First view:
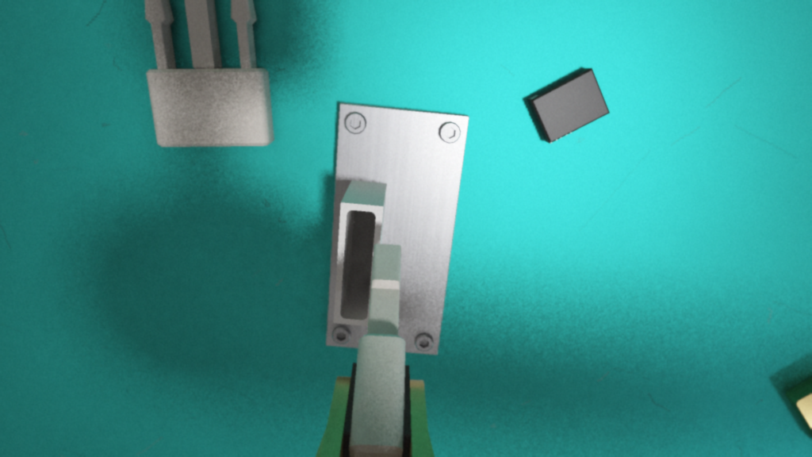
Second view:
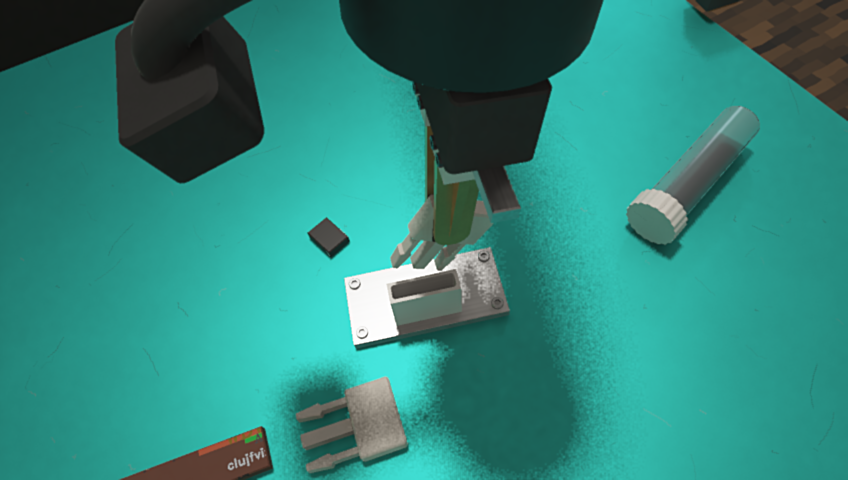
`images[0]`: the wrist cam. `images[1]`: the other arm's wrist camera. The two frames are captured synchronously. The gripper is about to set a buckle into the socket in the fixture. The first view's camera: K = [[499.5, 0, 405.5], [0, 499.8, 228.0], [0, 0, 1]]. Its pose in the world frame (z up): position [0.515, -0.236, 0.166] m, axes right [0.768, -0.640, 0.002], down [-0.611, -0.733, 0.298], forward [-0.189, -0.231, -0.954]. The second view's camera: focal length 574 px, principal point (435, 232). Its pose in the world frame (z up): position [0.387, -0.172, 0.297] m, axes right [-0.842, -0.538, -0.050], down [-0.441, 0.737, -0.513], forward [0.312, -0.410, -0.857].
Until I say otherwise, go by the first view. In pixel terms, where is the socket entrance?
(357, 267)
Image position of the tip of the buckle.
(386, 277)
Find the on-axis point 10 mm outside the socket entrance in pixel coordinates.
(353, 281)
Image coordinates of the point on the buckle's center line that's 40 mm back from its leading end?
(377, 433)
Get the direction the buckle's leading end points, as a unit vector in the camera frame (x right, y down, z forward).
[0.02, -0.76, 0.65]
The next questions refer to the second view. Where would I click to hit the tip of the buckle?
(416, 264)
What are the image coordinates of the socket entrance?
(423, 286)
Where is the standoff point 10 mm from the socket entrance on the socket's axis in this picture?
(422, 277)
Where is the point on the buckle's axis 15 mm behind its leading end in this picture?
(430, 247)
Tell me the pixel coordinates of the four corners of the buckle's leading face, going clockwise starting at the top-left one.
(389, 257), (438, 260), (442, 271), (392, 268)
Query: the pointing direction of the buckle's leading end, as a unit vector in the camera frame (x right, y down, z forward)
[-0.47, 0.57, 0.68]
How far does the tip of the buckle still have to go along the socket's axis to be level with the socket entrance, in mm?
8.6 mm
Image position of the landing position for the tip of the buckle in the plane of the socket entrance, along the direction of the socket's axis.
(417, 272)
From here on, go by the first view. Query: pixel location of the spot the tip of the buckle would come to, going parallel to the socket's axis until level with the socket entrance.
(387, 265)
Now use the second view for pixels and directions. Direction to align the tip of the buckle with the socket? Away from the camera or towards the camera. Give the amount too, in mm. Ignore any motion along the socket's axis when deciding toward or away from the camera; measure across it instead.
towards, 8.3 mm
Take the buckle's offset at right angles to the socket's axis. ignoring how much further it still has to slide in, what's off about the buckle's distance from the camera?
it's too far
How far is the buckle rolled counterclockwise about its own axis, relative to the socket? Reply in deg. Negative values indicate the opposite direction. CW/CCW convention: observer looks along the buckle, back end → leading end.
+2
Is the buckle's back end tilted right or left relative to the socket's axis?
right
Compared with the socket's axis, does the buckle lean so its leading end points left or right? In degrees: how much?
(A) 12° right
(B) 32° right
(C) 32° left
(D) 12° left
C
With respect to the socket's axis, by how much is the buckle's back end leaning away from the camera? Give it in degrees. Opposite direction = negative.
+4
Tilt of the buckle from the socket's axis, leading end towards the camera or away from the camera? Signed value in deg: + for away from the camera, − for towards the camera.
-4
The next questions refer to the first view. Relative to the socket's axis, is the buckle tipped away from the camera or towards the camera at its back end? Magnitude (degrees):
away, 32°
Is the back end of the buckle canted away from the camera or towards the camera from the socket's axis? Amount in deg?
away, 32°
